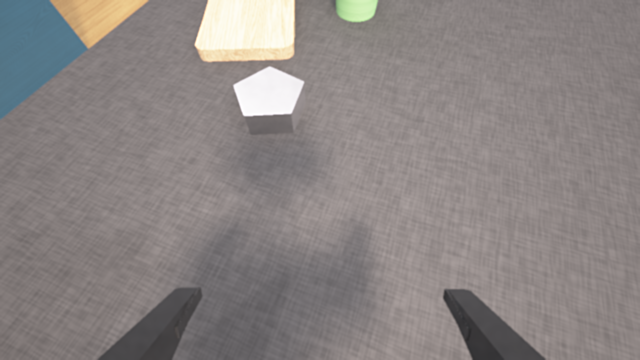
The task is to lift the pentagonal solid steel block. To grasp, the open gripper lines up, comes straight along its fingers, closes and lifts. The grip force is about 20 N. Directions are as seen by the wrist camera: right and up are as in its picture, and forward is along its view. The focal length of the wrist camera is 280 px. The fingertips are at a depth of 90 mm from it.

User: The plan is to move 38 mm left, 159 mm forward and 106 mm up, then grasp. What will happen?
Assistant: It's held firmly, and lifts cleanly.
